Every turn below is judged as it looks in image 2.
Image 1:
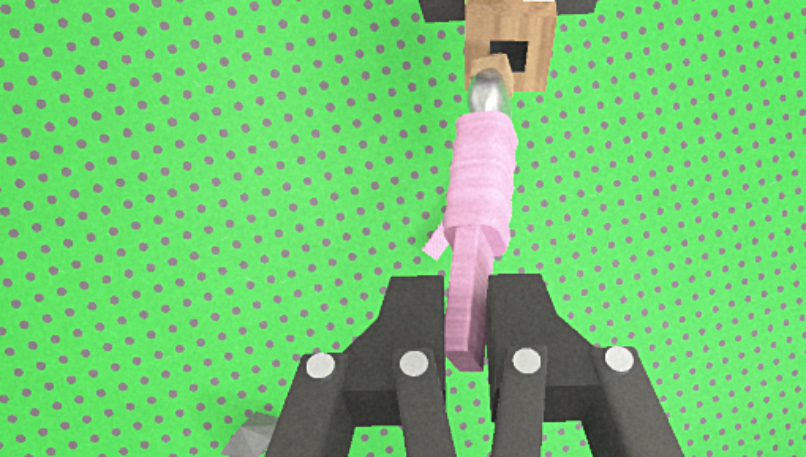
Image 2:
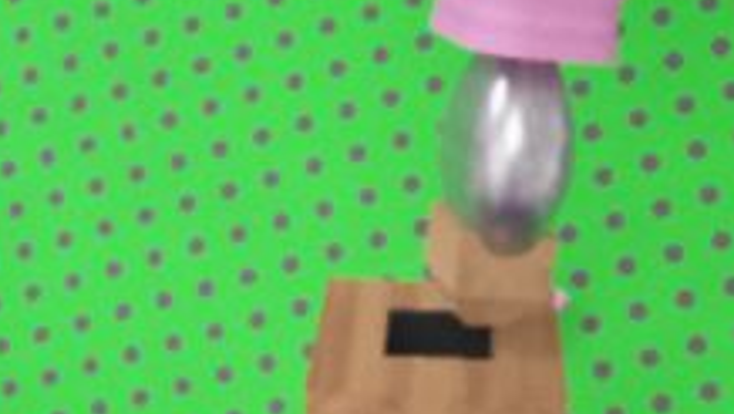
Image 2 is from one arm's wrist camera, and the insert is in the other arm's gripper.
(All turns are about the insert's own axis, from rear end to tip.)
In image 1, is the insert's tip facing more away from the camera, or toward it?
Away

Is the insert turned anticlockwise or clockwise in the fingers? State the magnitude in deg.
18° anticlockwise

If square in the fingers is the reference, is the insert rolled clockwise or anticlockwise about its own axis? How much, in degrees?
18° anticlockwise

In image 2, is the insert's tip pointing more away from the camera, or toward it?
Away
